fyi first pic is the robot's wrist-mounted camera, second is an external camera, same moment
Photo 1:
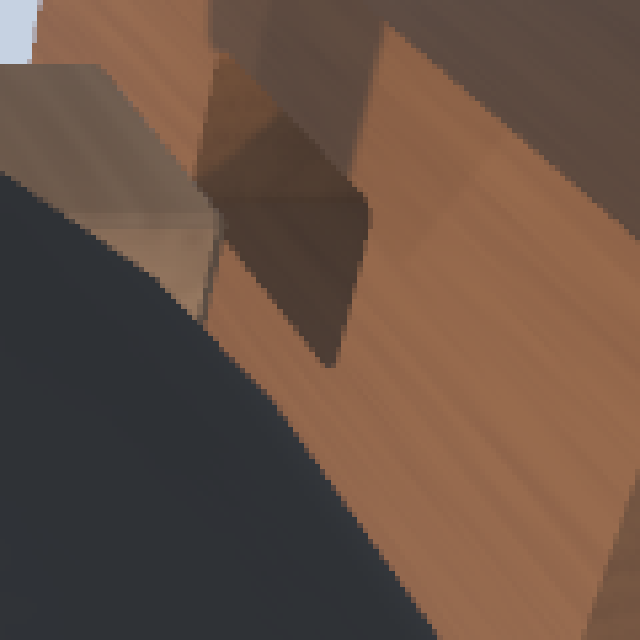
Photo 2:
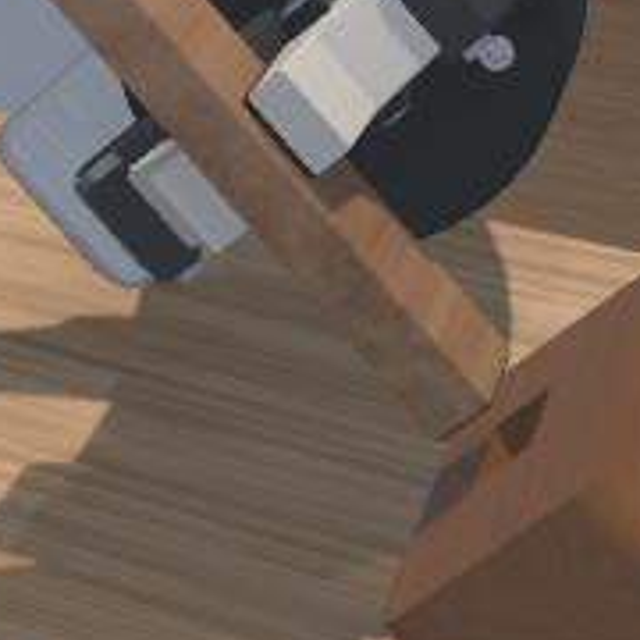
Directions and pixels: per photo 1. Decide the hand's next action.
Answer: It's lined up and straight, so guide it straight in.

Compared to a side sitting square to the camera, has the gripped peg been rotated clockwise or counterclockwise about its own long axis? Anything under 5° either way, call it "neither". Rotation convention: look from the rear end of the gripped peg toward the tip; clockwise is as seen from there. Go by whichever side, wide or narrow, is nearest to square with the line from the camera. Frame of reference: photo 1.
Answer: clockwise
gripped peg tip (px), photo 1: (154, 204)
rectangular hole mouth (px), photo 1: (273, 200)
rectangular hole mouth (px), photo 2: (510, 437)
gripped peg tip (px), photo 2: (478, 398)
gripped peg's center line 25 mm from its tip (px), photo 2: (353, 254)
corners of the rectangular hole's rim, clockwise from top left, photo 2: (492, 427), (551, 385), (529, 447), (468, 490)
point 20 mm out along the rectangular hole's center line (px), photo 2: (410, 322)
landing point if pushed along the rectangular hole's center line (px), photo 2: (511, 436)
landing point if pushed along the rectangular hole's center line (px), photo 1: (271, 204)
